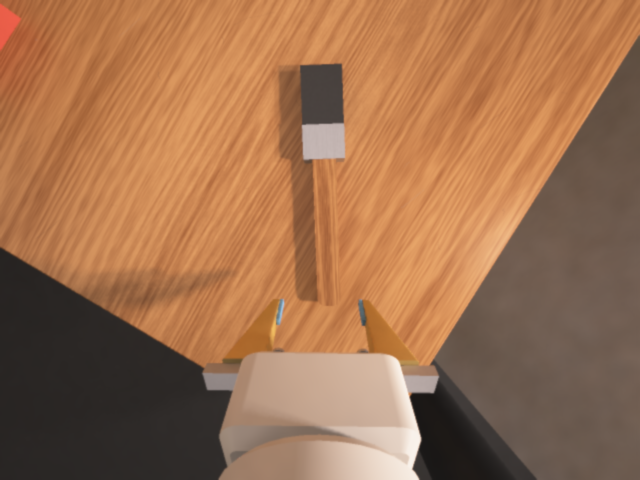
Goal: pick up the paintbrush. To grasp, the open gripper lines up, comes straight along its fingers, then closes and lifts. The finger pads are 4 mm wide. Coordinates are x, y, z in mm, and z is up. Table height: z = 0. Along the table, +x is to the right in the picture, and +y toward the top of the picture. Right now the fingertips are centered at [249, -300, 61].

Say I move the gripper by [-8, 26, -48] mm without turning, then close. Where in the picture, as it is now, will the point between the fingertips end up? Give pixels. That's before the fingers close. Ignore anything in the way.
[310, 251]

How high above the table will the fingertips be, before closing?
13 mm

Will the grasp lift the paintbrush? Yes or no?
No

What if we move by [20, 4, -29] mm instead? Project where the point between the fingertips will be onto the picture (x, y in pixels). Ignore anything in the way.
[349, 284]

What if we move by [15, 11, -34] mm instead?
[341, 274]
